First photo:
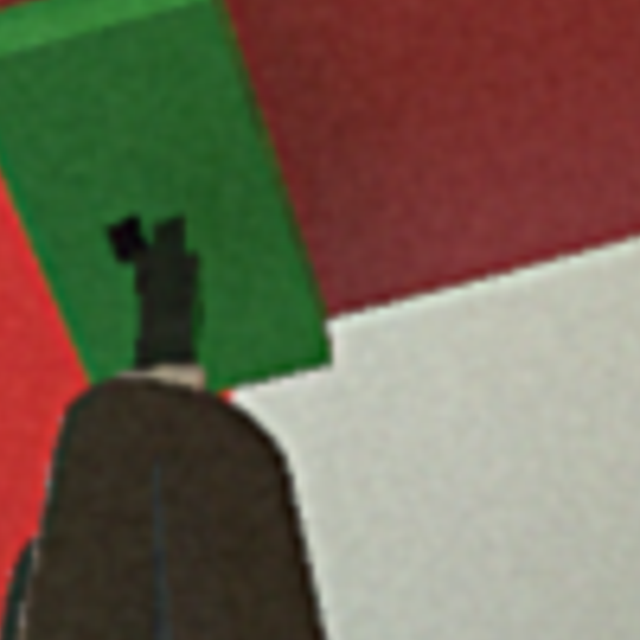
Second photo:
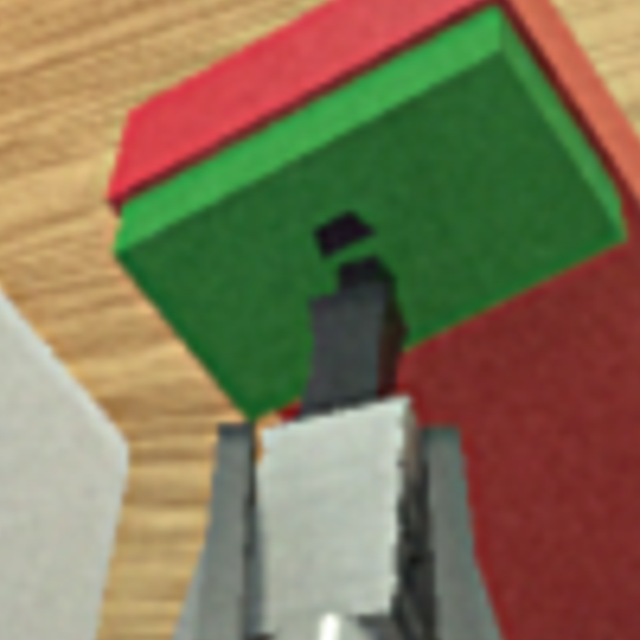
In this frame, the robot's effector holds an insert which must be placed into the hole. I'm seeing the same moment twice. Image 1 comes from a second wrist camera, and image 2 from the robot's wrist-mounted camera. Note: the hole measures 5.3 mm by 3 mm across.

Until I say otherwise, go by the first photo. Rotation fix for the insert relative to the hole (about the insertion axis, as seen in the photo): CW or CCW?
CCW

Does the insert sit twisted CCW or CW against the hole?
It sits twisted 13.5° CW.

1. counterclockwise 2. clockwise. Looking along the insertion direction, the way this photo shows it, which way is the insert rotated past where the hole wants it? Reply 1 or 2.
2

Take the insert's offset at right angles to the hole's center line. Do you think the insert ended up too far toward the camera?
Yes

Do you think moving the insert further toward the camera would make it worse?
Yes

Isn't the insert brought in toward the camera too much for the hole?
Yes

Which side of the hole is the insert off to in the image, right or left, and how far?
Right, 3.3 mm
